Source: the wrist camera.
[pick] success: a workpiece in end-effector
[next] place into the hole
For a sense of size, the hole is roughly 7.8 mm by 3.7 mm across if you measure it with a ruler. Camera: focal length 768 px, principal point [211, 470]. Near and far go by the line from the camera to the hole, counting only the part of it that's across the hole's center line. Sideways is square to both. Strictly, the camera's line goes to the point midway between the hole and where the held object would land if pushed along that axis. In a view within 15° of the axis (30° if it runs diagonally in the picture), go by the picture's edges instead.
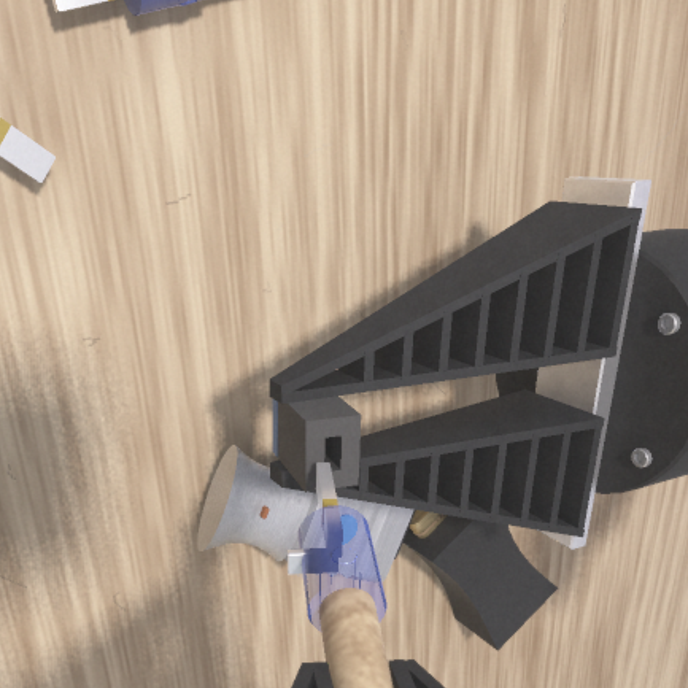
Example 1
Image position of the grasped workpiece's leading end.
[322, 474]
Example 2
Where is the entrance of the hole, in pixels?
[333, 454]
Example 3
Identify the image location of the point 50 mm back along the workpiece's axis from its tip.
[359, 676]
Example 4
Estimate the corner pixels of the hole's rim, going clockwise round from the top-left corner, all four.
[324, 437], [341, 435], [340, 469], [324, 472]
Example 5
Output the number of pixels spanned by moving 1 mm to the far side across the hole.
4.1
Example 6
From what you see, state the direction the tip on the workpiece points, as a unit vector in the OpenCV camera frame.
[0.00, -0.63, 0.78]
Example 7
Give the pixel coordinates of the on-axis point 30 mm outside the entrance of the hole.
[396, 518]
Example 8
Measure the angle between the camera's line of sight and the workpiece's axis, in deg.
40.2°
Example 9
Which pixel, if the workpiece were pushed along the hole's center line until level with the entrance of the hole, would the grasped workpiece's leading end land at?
[320, 472]
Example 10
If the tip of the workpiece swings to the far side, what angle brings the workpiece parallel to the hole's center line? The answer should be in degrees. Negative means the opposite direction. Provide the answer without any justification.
3.4
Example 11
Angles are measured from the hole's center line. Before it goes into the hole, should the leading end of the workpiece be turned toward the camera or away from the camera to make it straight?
away
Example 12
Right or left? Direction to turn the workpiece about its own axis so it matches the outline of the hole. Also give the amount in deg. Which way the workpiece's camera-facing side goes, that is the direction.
right, 3.4°
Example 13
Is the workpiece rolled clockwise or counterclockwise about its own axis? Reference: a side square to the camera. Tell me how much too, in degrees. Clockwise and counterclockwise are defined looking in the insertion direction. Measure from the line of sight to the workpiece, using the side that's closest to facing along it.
clockwise, 9.0°
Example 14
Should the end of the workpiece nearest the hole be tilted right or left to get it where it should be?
left
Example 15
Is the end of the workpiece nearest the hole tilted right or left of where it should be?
right
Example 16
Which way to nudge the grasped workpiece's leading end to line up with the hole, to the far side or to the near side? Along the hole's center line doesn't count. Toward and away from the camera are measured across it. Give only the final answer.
near side
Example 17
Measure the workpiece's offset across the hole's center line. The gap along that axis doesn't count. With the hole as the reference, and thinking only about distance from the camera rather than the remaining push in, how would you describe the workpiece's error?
Further from the camera than the target
